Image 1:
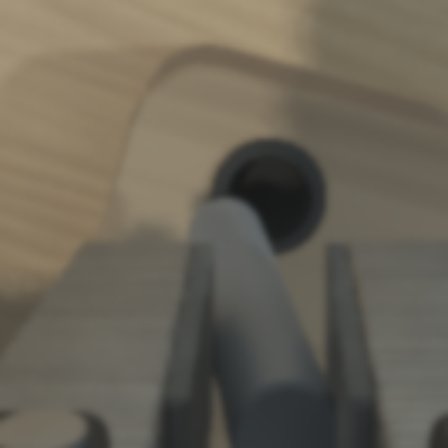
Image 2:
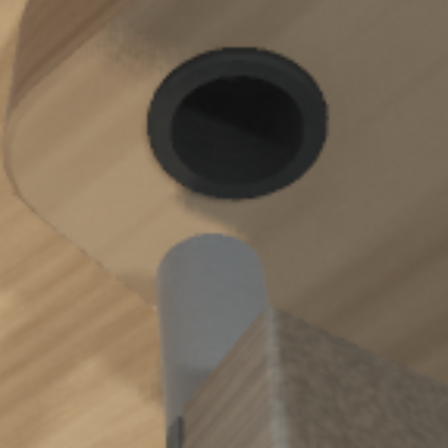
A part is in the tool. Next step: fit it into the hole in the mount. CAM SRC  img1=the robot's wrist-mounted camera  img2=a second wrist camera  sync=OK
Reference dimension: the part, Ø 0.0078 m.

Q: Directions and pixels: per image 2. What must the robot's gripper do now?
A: Tilt the part's back end 4° to the left and 7° away from the viewer, pivoting on its tip. Move the part 2.0 mm to the right and 4.3 mm toward the viewer. Then push it straight in.
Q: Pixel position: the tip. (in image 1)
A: (223, 235)
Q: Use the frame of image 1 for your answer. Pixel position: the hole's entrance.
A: (269, 198)
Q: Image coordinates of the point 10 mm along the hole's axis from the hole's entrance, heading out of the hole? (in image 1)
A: (269, 225)
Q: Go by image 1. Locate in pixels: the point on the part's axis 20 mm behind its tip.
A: (245, 305)
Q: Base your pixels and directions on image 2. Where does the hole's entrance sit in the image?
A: (236, 131)
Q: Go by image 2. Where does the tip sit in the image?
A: (209, 276)
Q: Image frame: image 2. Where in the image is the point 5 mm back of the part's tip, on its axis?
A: (213, 316)
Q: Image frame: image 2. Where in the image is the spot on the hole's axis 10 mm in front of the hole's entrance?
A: (237, 215)
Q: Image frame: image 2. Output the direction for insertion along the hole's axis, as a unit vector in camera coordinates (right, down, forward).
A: [0.11, -0.68, 0.72]
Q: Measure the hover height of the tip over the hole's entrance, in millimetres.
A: 11.6 mm
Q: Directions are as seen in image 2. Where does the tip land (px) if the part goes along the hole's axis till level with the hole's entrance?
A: (210, 178)
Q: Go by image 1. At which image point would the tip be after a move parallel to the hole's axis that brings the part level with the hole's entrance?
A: (227, 203)
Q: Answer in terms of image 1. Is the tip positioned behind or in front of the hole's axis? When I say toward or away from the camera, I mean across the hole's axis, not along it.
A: Behind
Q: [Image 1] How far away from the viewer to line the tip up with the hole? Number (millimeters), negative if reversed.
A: -0.8
